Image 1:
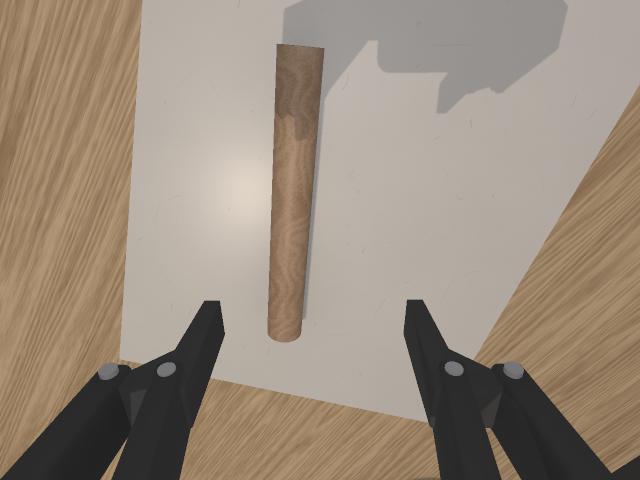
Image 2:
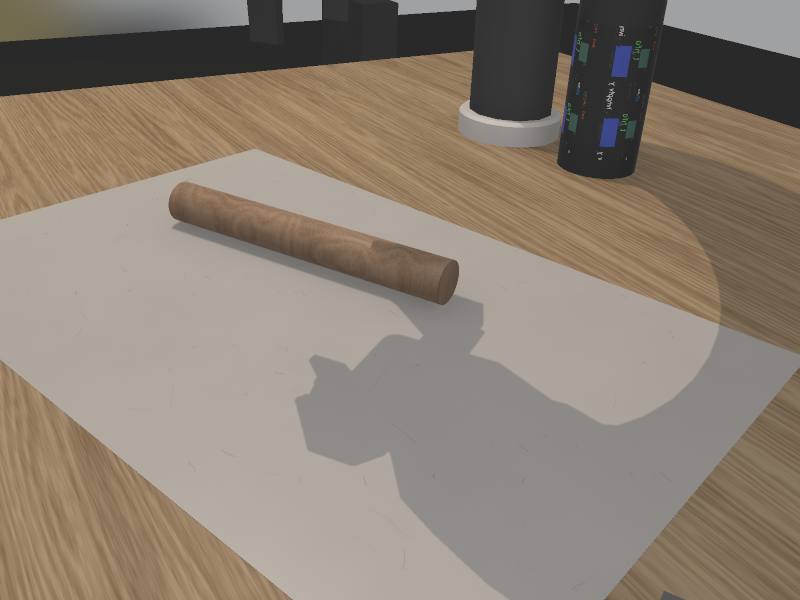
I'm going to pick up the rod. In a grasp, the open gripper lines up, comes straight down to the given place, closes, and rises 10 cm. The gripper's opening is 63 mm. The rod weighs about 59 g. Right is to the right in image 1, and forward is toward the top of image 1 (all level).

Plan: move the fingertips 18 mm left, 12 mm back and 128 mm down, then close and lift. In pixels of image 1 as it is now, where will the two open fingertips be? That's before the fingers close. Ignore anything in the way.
(242, 210) and (338, 210)

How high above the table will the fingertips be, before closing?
9 mm

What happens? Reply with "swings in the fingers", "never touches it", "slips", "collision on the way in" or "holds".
holds

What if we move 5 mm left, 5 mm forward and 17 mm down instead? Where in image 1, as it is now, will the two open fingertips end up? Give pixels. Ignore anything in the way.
(217, 278) and (384, 277)

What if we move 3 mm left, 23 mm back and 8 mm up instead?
(215, 383) and (393, 382)

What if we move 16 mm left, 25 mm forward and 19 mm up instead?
(138, 287) and (367, 286)

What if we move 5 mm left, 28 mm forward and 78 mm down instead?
(242, 172) and (370, 171)

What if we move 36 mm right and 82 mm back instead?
(325, 468) and (470, 468)

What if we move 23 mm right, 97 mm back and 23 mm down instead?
(299, 443) and (423, 443)

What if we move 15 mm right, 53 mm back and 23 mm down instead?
(278, 380) and (416, 380)
